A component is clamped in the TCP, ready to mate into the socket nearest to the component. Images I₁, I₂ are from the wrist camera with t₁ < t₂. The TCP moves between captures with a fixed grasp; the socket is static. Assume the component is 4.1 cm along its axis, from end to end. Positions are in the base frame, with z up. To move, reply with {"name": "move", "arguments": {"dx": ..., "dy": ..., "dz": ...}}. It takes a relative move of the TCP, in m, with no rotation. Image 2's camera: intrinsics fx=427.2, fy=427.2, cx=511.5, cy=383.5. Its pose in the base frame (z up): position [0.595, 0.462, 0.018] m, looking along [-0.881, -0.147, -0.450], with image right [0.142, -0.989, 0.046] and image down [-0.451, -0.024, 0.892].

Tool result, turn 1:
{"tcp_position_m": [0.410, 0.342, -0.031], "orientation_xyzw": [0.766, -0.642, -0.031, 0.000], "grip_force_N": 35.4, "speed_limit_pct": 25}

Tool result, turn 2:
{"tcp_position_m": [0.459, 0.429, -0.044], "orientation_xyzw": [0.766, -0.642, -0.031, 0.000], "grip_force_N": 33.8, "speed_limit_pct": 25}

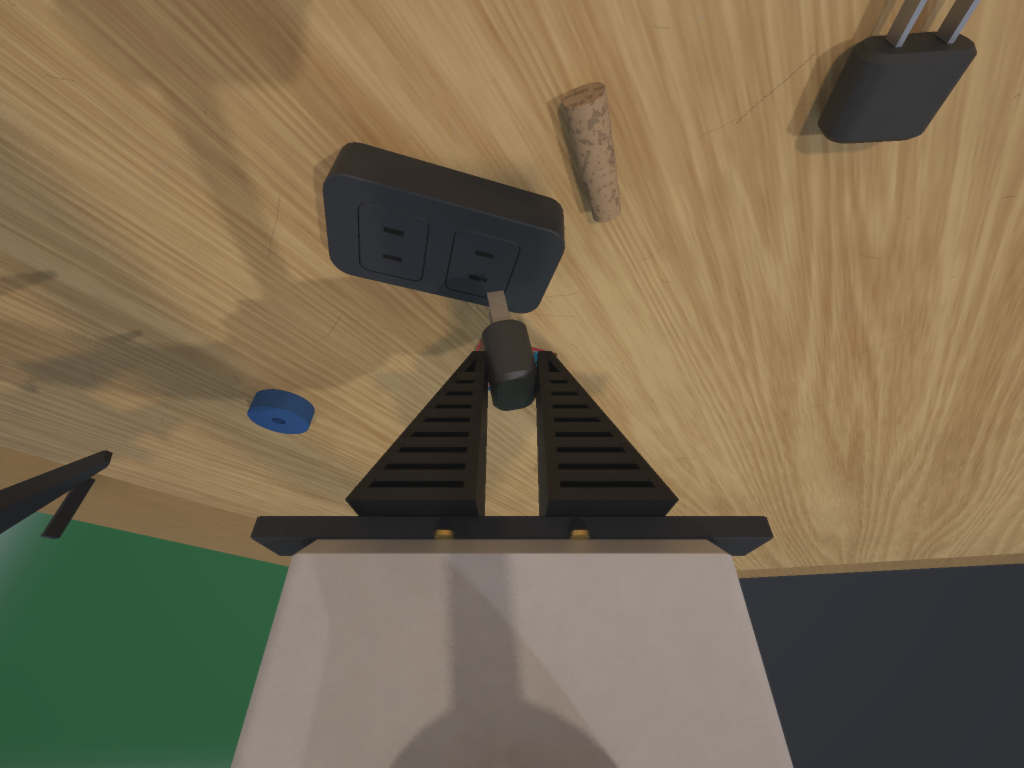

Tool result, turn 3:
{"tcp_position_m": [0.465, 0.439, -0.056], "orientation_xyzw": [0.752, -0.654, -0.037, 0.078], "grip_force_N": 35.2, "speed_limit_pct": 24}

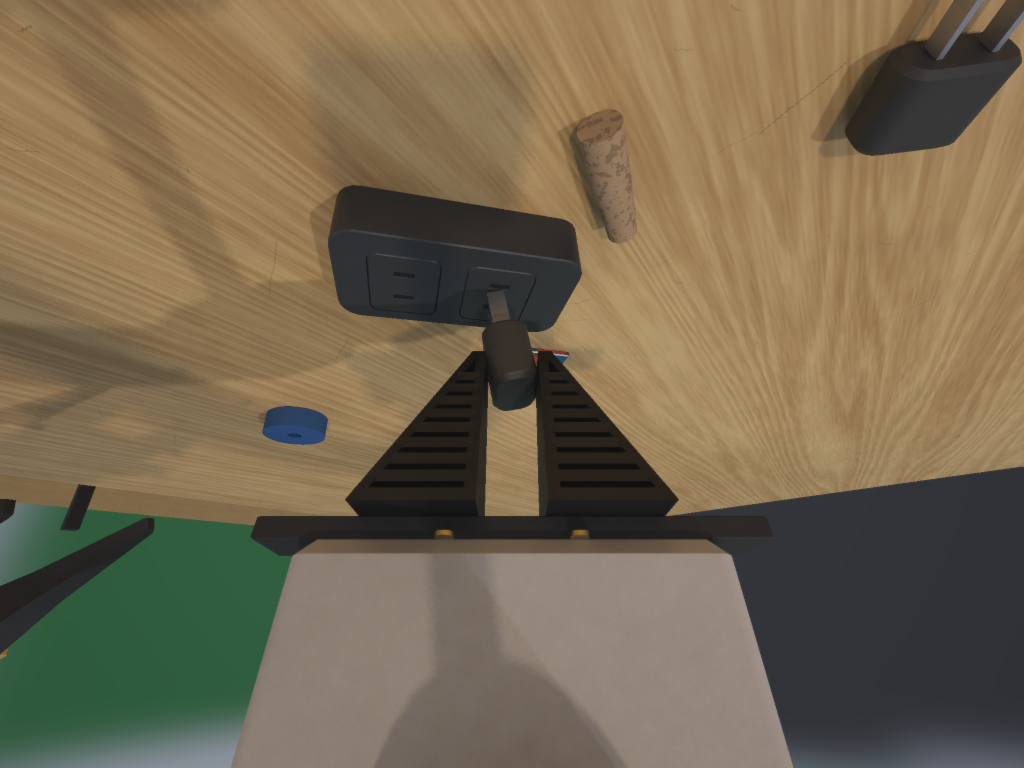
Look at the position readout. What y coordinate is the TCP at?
0.439

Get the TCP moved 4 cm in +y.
{"name": "move", "arguments": {"dx": 0.000, "dy": 0.040, "dz": 0.000}}

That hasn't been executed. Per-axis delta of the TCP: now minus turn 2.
[0.006, 0.010, -0.012]

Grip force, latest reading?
35.2 N
